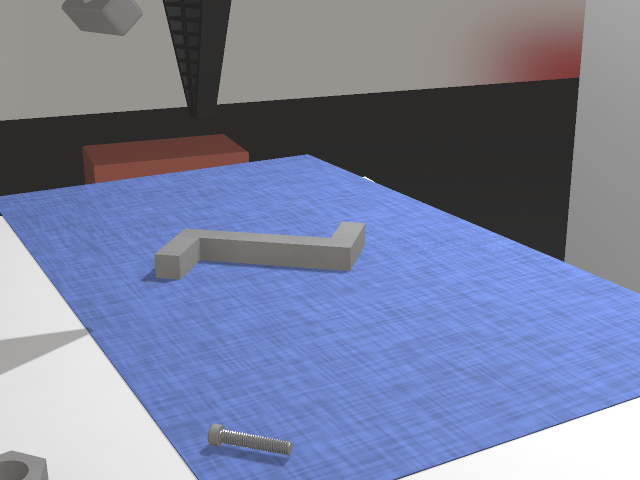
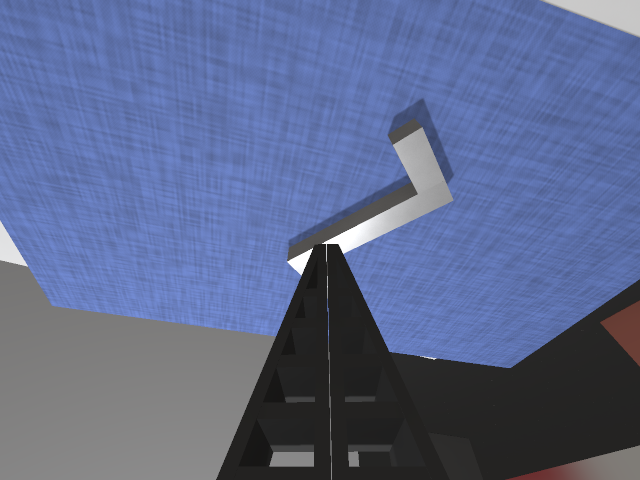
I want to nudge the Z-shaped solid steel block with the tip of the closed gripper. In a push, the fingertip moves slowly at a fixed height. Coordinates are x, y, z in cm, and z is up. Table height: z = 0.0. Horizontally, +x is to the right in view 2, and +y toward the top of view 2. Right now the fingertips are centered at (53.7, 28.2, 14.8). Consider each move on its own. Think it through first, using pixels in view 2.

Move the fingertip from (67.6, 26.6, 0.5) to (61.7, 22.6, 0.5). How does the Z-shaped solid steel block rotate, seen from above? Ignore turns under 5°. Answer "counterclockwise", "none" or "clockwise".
Center of mass: (361, 226)
Path: (497, 152) to (413, 196)
The line of the push goes through the center of mass.
That leaves almost no lever to turn it.
Answer: none

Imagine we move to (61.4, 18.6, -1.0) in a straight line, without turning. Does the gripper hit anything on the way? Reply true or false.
Path of the gripper's tip: (326, 262) to (397, 222)
Height above the table: 14.8 cm to -1.0 cm
After 16.2 cm, a finger hits the Z-shaped solid steel block at (388, 218).
Answer: true

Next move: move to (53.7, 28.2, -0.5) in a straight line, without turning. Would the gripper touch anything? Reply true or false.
Path of the gripper's tip: (326, 262) to (324, 128)
Height above the table: 14.8 cm to -0.5 cm
After 14.9 cm, a finger hits the table at (323, 118).
Answer: true

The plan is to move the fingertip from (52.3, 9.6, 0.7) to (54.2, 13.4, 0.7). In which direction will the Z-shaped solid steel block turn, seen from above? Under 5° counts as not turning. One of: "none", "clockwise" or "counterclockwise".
Center of mass: (361, 226)
Path: (311, 292) to (327, 269)
The line of the push goes through the center of mass.
That leaves almost no lever to turn it.
Answer: none

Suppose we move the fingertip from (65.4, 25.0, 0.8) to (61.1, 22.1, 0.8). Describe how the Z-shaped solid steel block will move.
Center of mass: (361, 226)
Path: (464, 173) to (406, 203)
Looking along the push, its line passes 0.1 cm left of the center of mass.
That leaves almost no lever to turn it.
Answer: It slides along with almost no turn.
